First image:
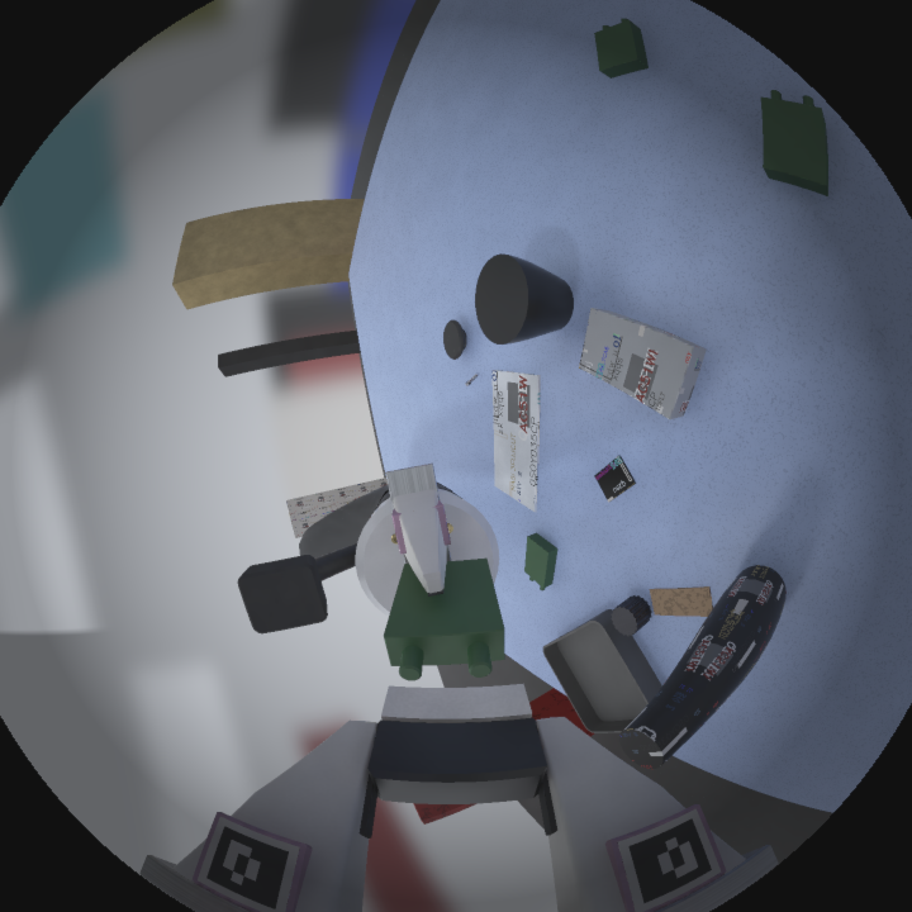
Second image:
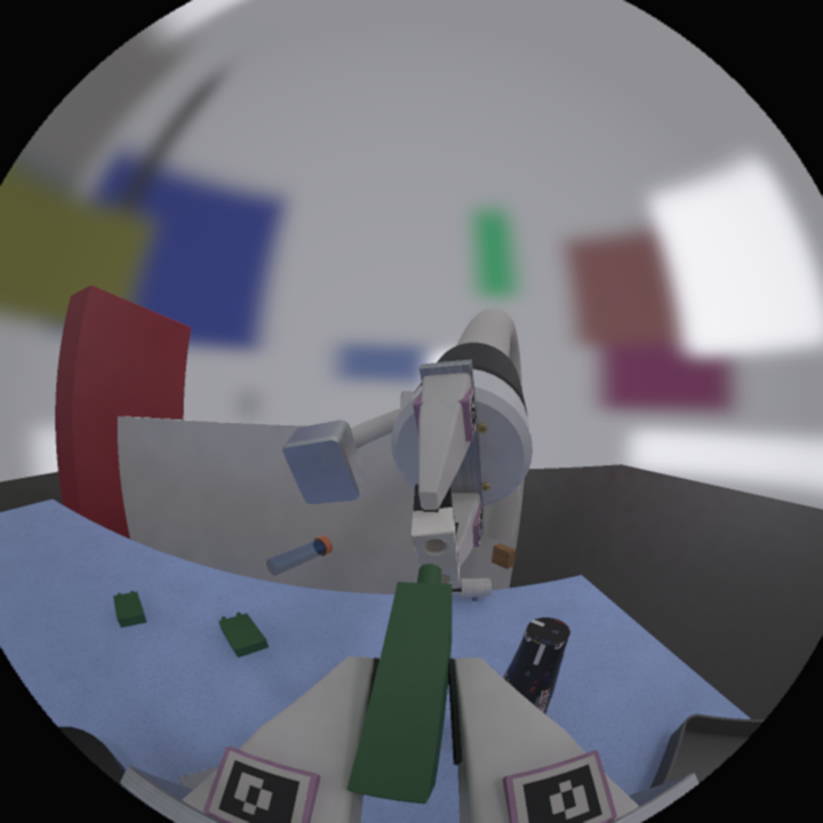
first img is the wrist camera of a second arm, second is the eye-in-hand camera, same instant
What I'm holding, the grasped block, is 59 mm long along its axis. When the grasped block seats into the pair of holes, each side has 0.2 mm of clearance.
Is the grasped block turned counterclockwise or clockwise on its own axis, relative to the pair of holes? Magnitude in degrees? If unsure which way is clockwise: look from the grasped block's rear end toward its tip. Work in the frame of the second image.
Clockwise, 3.8°
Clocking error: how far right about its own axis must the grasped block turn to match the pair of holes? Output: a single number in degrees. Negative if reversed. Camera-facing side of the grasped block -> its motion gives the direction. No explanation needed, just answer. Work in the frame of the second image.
-3.8
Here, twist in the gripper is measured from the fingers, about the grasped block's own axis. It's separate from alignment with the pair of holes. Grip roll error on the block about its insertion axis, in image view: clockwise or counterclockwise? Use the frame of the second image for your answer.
counterclockwise
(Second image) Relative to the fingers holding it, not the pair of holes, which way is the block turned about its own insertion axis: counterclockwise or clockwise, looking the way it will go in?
Counterclockwise
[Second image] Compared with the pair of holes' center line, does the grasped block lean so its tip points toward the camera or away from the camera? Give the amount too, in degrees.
Toward, 0.2°
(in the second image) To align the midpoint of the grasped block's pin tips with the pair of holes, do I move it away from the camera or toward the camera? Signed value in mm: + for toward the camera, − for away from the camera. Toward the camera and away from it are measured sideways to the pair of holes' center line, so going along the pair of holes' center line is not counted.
-2.7
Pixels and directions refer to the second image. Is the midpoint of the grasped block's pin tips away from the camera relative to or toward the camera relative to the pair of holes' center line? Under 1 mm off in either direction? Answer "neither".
Toward
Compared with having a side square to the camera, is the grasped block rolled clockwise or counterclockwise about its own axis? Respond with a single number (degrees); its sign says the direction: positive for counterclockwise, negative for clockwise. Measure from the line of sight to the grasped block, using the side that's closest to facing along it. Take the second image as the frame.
6.4
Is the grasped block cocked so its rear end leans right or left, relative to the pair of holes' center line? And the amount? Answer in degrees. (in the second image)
Left, 5.1°
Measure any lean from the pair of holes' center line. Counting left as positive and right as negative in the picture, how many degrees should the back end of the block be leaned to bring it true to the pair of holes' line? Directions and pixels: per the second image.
-5.1°
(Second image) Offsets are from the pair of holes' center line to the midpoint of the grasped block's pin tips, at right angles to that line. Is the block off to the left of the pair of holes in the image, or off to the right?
It's off to the left.
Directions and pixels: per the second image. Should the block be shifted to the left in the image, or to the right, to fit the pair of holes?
It should be shifted to the right.
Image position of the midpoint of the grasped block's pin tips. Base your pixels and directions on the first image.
(445, 673)
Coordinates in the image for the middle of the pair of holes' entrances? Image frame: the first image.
(456, 704)
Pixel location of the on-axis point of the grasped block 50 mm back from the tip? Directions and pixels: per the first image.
(446, 584)
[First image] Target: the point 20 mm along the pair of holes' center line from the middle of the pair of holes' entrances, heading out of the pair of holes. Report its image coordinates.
(455, 657)
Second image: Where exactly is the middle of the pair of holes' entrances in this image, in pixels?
(438, 565)
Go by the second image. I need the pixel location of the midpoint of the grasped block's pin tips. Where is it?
(432, 586)
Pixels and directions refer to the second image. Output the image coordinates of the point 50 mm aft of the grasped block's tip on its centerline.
(406, 756)
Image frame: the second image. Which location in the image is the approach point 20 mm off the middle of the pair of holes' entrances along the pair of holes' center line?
(439, 618)
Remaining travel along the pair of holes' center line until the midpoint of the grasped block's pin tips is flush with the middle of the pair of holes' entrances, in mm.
10.3 mm
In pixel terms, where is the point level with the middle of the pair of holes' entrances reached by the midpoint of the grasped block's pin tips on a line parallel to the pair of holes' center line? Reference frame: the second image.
(432, 560)
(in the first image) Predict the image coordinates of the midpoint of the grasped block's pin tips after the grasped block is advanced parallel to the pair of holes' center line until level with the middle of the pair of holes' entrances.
(444, 699)
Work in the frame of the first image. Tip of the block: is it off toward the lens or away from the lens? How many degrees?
Away from the lens, 5.1°
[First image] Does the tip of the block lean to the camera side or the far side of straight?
It leans to the far side, by 5.1°.
